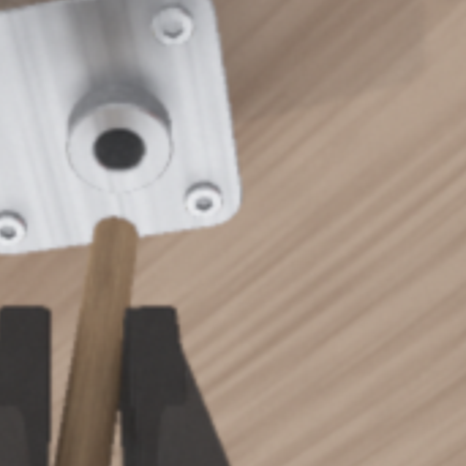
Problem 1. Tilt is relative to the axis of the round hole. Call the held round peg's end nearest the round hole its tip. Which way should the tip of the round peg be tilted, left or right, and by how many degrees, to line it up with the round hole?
Left, 4.9 degrees

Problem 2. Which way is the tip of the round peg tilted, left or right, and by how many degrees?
Right, 4.9 degrees

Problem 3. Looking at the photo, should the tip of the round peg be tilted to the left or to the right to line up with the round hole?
To the left.

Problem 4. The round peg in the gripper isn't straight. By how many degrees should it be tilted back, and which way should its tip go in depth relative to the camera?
3.2°, tip away from the camera

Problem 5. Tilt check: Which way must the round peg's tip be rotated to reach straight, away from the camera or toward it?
The tip must be rotated 3.2° away from the camera.

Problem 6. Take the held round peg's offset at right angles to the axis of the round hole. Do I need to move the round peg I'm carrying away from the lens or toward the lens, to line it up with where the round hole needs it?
I need to move it toward the lens.
